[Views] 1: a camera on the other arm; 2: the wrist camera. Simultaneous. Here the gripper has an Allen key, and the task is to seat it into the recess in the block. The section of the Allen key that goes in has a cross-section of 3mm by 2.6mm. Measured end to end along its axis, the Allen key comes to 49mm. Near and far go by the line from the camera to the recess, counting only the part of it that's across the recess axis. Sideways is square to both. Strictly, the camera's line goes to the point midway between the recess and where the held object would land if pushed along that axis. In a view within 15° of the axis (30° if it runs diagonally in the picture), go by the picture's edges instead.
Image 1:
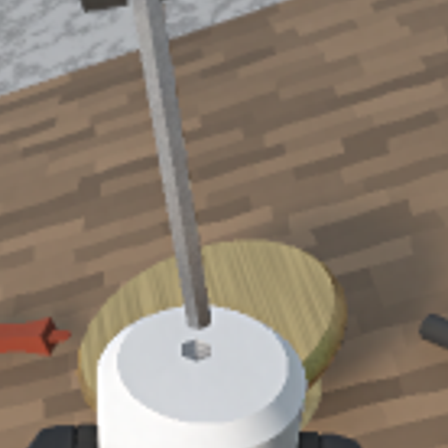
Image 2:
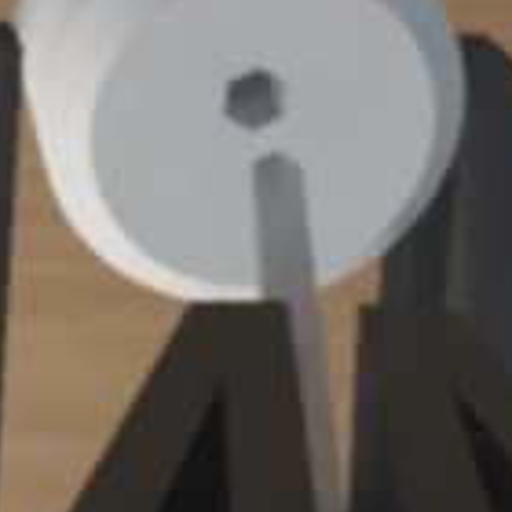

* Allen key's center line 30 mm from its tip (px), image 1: [157, 64]
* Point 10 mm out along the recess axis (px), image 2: [292, 181]
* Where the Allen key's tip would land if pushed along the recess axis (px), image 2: [255, 129]
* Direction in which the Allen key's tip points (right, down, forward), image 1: [0.16, 0.75, 0.65]
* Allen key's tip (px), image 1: [199, 323]
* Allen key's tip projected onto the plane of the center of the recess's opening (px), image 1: [197, 360]
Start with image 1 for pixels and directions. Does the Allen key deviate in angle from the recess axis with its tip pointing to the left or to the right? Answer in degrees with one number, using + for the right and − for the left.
10
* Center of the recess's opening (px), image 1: [196, 350]
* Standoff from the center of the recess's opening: 6 mm
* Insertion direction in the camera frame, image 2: [-0.17, -0.32, 0.93]
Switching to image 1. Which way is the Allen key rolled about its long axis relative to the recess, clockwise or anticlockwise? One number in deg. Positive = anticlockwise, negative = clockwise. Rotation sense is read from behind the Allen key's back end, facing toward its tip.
1
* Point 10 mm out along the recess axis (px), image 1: [199, 282]
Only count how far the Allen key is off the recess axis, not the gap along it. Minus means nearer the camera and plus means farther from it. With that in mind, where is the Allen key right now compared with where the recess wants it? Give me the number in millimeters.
-2 mm
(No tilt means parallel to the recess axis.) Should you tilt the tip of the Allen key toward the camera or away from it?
away
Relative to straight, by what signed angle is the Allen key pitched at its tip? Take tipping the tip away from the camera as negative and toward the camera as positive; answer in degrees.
+5°
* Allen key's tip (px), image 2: [275, 175]
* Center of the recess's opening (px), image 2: [255, 99]
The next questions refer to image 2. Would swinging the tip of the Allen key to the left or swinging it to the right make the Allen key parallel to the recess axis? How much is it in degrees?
Left, 7°
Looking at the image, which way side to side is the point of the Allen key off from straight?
Right
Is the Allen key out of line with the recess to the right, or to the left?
left
